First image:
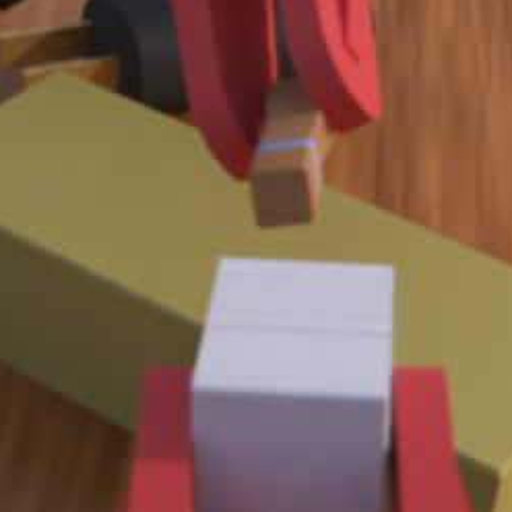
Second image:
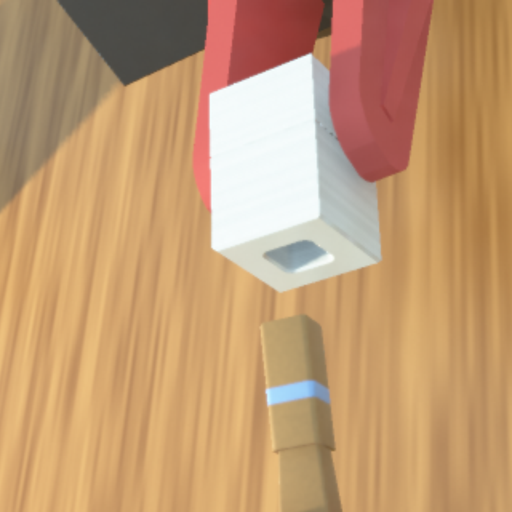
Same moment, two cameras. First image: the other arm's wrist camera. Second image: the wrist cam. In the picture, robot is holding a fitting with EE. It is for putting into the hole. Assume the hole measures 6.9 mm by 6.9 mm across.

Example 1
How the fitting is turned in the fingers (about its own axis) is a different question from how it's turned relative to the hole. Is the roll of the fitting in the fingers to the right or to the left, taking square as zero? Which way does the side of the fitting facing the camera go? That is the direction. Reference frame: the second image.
Left
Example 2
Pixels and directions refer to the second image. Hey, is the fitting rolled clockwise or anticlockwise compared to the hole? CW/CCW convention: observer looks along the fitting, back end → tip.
Clockwise
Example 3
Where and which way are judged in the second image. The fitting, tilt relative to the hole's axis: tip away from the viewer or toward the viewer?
Toward
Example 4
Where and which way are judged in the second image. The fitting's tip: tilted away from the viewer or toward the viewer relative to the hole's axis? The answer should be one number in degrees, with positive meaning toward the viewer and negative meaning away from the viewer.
+7
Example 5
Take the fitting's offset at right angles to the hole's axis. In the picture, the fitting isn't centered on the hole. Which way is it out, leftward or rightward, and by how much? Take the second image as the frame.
Leftward, 1.3 mm
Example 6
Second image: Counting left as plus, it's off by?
1.3 mm
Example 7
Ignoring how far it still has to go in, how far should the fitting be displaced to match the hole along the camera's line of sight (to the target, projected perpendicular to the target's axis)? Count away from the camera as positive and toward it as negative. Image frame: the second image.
+8.7 mm
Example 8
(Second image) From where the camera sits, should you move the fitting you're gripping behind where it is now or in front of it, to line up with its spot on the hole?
Behind
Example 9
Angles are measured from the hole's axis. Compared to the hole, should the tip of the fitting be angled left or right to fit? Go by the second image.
Right.
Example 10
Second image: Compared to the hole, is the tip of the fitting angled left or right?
Left.
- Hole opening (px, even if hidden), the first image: [305, 336]
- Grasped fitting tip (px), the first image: [281, 198]
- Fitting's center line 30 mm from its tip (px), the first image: [300, 124]
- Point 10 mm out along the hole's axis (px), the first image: [310, 288]
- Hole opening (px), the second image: [298, 257]
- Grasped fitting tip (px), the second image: [290, 324]
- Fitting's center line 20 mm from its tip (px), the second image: [308, 486]
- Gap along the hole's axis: 13.5 mm
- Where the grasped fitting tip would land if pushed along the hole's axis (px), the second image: [286, 225]
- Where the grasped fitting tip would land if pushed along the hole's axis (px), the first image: [271, 257]
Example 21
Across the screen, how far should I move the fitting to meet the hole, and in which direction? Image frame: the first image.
4.1 mm to the right
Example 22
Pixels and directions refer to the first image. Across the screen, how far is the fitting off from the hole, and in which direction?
4.1 mm to the left
